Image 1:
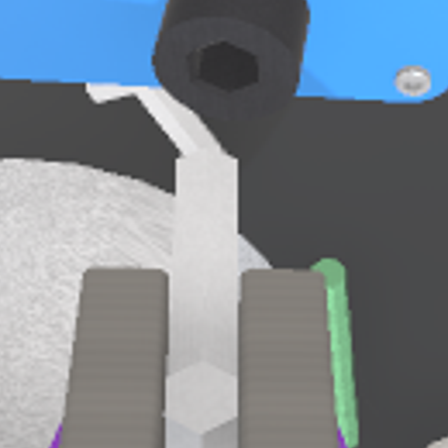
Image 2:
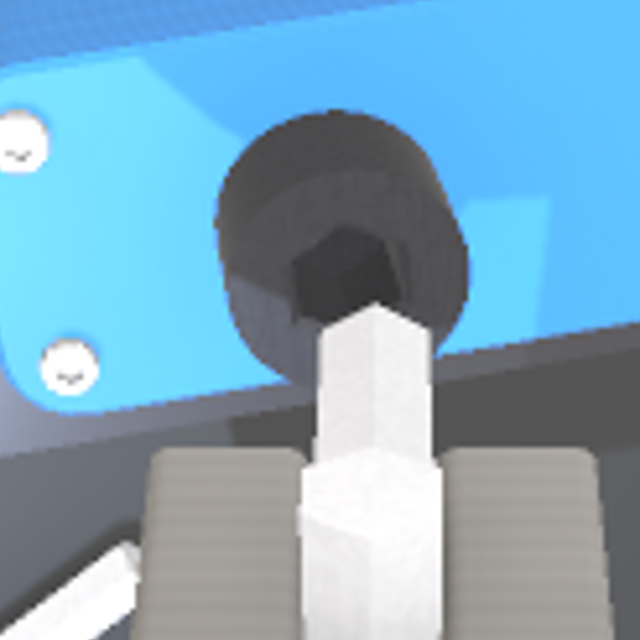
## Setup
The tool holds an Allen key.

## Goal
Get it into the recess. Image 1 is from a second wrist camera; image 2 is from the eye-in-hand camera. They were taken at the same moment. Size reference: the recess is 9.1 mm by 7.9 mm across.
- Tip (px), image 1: (207, 167)
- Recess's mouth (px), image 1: (225, 71)
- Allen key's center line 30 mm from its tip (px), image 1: (202, 394)
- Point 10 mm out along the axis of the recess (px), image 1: (211, 132)
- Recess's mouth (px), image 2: (349, 284)
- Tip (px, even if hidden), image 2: (375, 353)
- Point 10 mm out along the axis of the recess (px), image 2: (369, 351)
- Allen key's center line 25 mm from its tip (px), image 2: (373, 578)
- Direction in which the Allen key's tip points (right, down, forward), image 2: [0.00, -0.59, 0.81]
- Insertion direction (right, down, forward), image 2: [-0.15, -0.57, 0.81]
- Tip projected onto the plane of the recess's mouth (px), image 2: (347, 260)
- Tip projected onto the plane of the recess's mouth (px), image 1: (226, 82)

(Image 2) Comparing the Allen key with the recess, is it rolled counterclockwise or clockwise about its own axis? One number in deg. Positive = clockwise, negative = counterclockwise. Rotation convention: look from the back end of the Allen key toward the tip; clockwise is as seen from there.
5.8

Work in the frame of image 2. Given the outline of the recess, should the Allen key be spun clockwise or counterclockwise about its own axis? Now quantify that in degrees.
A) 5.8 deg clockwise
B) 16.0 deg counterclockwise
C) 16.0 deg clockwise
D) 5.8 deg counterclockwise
D

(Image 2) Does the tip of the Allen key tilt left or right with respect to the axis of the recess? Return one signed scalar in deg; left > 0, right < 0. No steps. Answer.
-8.8

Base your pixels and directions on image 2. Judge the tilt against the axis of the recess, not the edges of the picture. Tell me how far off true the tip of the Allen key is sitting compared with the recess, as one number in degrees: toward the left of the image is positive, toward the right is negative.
-8.8°

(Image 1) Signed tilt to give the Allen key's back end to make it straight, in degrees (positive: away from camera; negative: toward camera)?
+2.2°

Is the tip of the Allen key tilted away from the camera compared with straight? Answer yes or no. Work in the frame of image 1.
yes
